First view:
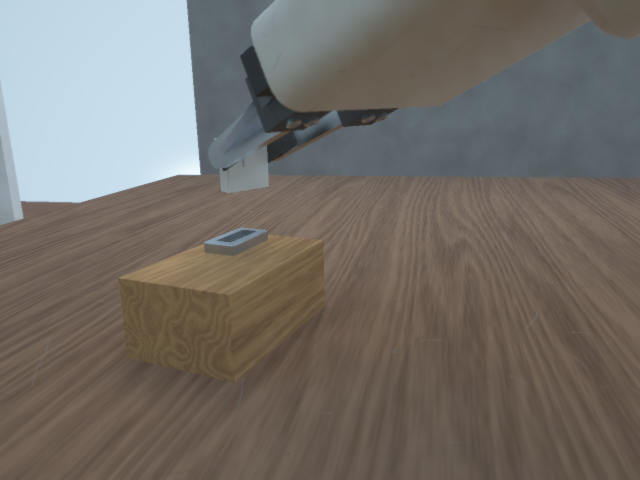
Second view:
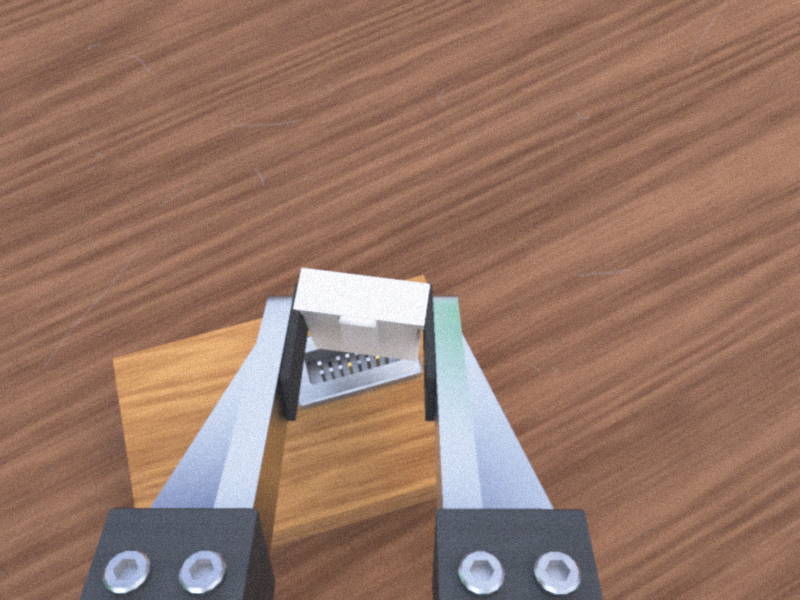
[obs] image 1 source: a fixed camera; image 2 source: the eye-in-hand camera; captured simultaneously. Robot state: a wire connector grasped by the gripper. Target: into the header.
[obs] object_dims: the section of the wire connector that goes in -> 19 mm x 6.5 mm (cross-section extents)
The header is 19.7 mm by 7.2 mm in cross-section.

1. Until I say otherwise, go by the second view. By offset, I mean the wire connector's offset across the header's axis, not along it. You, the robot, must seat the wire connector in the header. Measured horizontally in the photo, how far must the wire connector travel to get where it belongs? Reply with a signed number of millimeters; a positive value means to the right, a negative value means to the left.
-4 mm

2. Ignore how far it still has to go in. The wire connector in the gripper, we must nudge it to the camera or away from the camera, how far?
Away from the camera, 3 mm.

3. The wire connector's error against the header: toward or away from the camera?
Toward

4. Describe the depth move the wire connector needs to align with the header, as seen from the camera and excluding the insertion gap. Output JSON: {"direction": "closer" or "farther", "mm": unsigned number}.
{"direction": "farther", "mm": 3}

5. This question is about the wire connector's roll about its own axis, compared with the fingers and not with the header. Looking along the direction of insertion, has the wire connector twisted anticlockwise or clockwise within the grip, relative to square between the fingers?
clockwise

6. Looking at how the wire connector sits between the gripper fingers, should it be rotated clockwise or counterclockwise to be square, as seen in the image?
Counterclockwise

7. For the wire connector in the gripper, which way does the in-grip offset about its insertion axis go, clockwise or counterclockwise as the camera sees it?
clockwise

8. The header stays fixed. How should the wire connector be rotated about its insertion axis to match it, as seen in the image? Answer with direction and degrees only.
counterclockwise 24 degrees

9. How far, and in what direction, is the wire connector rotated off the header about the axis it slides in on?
24 degrees clockwise
